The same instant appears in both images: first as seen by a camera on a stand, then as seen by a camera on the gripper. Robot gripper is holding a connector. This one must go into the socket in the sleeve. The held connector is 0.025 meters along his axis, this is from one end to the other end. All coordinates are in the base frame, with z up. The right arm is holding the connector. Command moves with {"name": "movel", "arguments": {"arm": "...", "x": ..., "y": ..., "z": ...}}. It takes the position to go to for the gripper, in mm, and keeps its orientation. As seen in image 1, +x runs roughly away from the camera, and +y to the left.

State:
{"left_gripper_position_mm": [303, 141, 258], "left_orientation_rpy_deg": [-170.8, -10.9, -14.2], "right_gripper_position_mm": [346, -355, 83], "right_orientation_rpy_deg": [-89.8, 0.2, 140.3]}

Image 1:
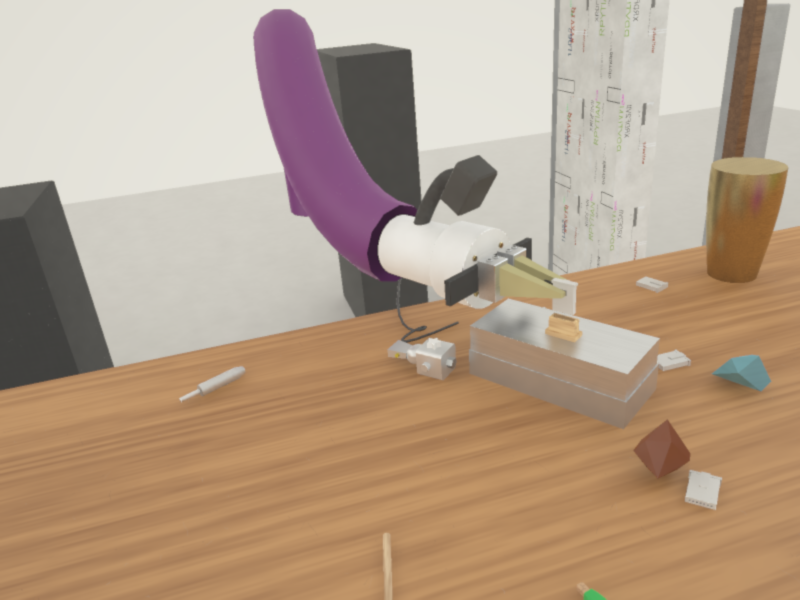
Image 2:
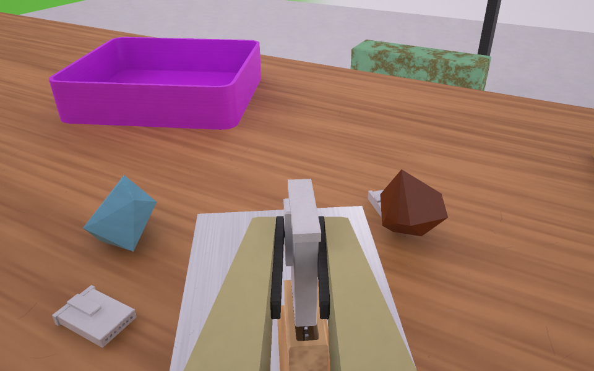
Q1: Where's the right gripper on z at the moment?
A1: 83 mm

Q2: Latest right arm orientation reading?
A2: [-89.8, 0.2, 140.3]
